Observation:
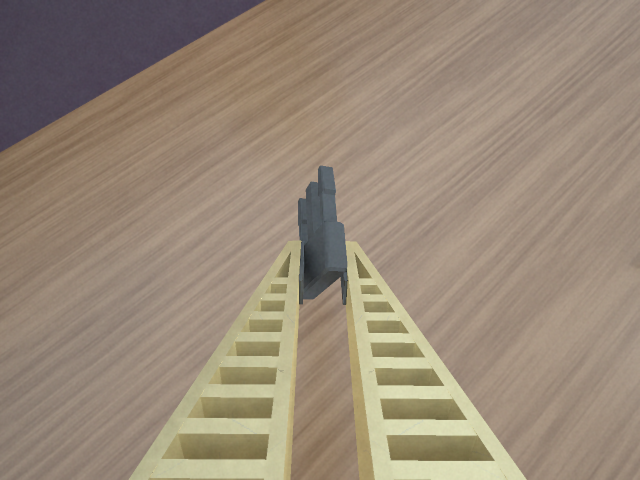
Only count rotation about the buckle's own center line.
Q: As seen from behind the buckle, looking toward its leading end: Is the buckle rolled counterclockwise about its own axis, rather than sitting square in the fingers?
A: No
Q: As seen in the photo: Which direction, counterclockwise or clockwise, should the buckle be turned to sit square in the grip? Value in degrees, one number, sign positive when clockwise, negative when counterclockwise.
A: -20
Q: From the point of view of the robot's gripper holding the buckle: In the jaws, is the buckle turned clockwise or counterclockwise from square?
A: Clockwise
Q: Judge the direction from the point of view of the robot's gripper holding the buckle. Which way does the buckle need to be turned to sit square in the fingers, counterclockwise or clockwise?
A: Counterclockwise
